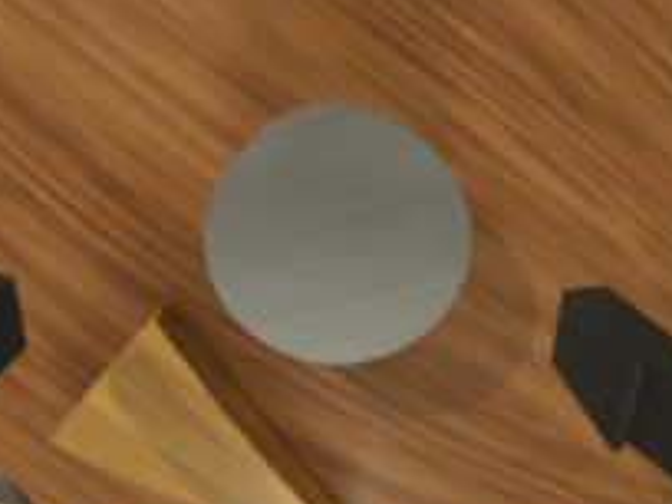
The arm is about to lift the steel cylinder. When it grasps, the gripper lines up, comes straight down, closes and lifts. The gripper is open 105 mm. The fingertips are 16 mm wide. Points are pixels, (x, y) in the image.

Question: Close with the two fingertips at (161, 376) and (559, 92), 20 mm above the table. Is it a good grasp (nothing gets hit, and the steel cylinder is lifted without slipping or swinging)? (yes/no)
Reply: yes
